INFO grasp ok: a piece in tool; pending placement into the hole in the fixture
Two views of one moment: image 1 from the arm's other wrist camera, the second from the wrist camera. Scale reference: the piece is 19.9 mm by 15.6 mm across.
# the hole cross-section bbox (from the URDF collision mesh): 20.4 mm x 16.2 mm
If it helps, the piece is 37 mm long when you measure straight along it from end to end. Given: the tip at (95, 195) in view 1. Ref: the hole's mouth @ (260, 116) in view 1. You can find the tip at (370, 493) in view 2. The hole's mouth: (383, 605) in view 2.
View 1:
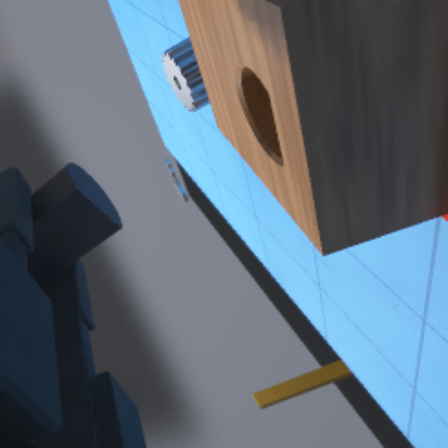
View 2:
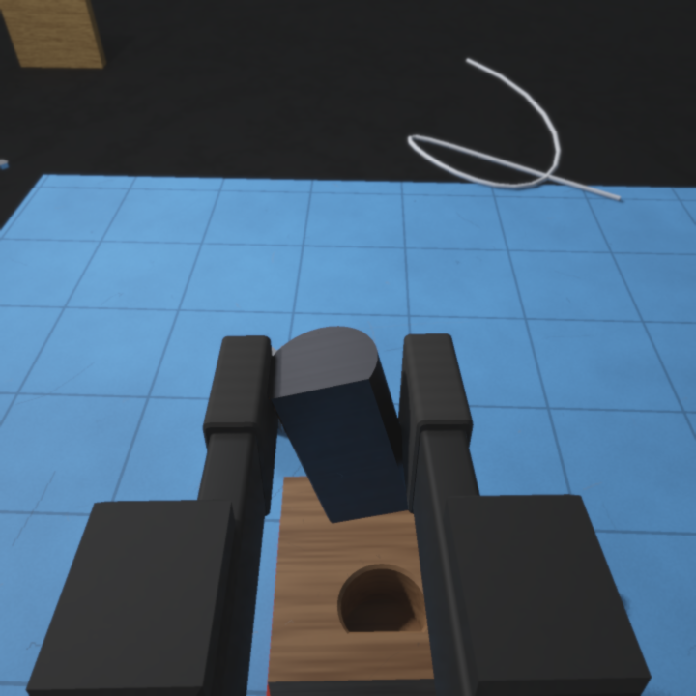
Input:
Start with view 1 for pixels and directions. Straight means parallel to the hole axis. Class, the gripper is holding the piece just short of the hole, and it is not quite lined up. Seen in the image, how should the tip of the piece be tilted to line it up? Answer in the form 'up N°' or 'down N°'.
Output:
down 13.3°
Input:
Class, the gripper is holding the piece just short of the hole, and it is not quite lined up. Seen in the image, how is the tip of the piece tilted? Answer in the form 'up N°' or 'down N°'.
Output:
up 13.3°
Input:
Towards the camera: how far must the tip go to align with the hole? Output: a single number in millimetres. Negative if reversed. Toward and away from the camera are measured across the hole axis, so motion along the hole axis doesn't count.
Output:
5.3
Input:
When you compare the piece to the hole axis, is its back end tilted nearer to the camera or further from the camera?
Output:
further
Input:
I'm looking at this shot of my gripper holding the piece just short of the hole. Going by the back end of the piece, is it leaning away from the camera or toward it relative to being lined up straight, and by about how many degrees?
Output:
Away from the camera, 7.0°
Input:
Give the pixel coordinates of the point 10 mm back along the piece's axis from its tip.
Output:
(63, 219)
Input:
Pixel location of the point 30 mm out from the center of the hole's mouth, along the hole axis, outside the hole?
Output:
(119, 179)
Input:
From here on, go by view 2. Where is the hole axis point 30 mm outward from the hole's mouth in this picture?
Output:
(389, 528)
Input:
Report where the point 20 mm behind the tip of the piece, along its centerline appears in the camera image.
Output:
(345, 429)
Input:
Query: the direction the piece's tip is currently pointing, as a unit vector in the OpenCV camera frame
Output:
[0.25, 0.73, 0.63]
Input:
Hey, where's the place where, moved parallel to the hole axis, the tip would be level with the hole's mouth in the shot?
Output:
(366, 591)
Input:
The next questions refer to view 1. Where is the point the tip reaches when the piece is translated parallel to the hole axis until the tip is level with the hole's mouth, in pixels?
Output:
(256, 123)
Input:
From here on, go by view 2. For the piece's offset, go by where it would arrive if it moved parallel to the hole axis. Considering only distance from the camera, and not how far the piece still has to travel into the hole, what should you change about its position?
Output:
Move it closer to the camera
